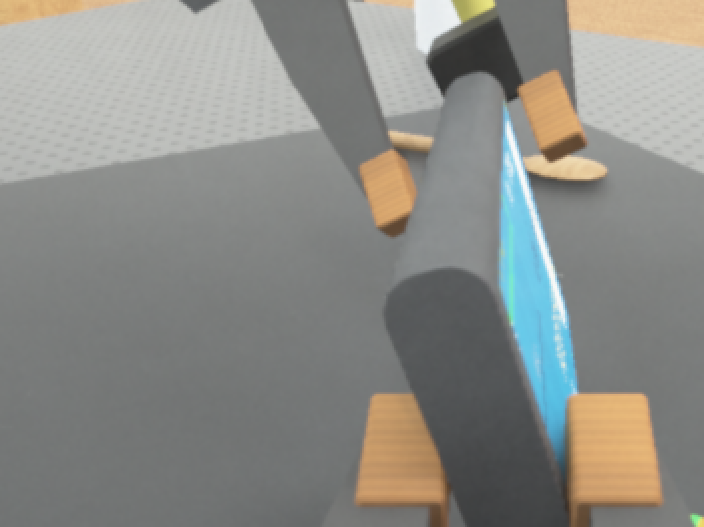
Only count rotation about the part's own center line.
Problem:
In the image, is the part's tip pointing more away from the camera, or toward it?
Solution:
away
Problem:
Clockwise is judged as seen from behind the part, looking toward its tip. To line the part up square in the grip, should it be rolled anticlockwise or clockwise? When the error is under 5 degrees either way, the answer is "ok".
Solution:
clockwise
